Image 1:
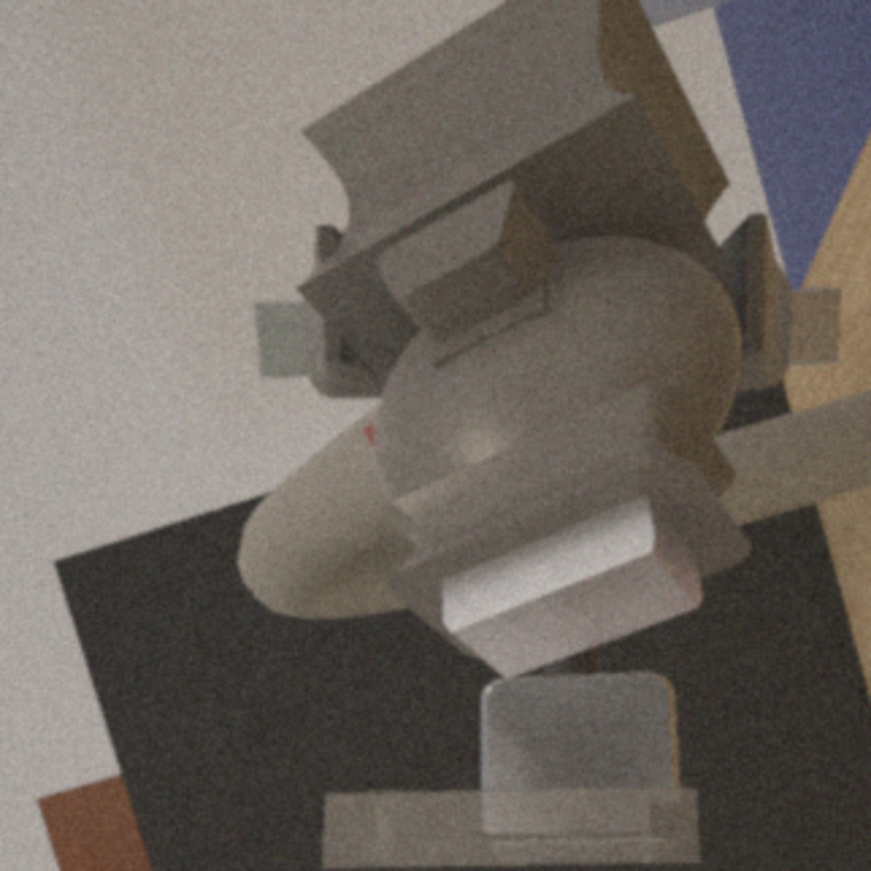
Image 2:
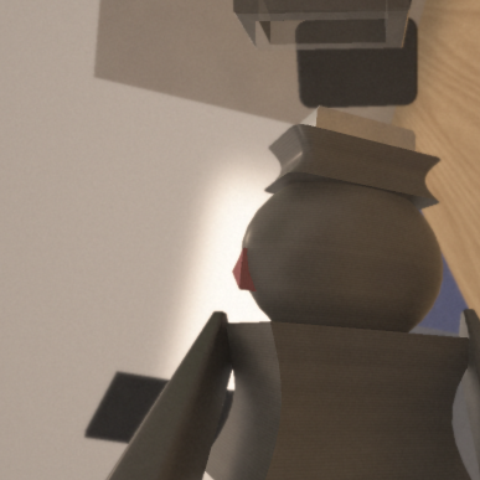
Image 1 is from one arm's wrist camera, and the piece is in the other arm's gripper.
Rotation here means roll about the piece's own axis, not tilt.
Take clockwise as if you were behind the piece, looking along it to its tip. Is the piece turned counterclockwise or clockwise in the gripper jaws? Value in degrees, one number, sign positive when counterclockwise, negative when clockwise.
-28.2
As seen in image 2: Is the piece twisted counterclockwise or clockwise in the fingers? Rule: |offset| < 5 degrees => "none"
Clockwise
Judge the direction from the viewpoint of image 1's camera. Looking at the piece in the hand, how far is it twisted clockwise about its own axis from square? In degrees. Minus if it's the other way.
-28.2
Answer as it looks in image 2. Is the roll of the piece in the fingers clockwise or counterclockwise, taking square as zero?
Clockwise
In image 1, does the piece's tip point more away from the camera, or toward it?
Toward
